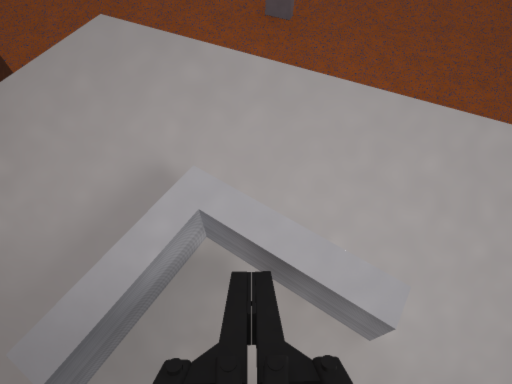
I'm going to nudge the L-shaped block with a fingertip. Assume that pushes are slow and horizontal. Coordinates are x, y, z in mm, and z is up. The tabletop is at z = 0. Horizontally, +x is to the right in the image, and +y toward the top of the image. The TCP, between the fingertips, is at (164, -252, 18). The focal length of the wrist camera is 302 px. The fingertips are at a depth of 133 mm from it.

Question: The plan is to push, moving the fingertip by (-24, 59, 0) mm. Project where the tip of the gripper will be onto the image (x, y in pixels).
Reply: (209, 178)

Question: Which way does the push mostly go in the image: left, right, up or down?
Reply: up

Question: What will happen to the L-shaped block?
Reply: It slides, and turns counterclockwise by about 35° (seen from above).

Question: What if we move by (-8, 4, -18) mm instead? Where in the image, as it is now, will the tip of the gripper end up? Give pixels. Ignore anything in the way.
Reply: (234, 288)
